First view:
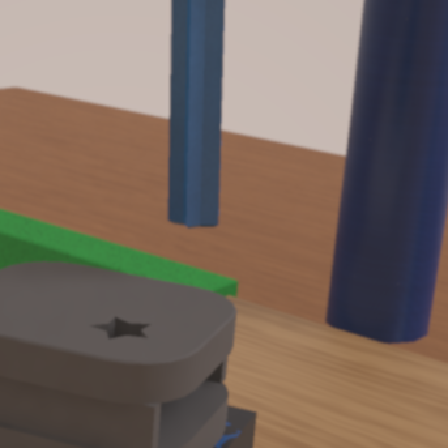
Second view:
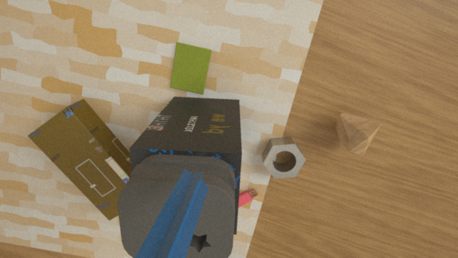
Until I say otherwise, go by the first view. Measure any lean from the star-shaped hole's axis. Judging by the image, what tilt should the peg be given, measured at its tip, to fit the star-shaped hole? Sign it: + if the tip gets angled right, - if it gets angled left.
-3°
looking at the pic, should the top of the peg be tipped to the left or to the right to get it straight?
right
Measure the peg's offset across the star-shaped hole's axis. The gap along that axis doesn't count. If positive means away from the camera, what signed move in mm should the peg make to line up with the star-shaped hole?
-37 mm
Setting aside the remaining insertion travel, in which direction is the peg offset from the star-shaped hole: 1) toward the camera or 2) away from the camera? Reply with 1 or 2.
2
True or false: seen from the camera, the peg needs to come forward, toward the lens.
True
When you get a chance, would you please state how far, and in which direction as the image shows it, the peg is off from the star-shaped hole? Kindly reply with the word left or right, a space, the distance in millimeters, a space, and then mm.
right 13 mm
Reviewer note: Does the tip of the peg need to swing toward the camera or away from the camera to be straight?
The tip needs to swing 4° away from the camera.
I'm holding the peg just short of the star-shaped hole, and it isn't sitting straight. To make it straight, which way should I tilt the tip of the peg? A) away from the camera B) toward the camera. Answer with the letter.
A
